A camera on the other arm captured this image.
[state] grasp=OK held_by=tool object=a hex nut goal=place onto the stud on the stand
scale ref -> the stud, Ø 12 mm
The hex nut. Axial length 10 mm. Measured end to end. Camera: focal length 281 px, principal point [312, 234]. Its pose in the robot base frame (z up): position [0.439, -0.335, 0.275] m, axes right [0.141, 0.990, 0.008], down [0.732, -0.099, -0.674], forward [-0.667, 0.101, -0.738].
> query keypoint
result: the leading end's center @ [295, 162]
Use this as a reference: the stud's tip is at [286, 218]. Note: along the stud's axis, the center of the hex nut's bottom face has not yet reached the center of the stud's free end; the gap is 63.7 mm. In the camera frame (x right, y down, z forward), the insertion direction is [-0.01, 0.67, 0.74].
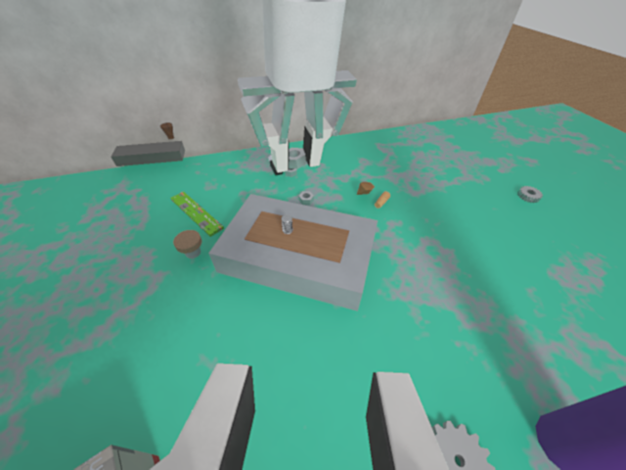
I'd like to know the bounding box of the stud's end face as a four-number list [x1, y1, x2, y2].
[281, 214, 291, 221]
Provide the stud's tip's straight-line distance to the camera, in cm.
31.3 cm
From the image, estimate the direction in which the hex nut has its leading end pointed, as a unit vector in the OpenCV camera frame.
[0.09, 0.66, 0.75]
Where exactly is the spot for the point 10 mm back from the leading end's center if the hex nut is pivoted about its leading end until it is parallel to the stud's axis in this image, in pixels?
[295, 153]
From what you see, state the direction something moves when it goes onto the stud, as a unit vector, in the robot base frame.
[0.00, 0.00, -1.00]
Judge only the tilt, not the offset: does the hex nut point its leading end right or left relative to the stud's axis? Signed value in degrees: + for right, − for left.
5.6
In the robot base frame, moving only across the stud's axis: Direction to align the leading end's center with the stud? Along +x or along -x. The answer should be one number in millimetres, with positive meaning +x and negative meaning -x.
9.3
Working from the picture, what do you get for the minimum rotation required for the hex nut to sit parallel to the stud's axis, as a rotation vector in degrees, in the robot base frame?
[-6, 0, 0]
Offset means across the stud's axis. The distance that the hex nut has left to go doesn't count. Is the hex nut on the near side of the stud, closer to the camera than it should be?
No
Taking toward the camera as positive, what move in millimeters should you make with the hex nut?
9.9 mm
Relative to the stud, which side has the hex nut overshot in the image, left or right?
Right
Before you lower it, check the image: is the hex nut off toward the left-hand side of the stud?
No
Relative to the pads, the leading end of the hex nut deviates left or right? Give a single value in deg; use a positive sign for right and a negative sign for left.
8.2
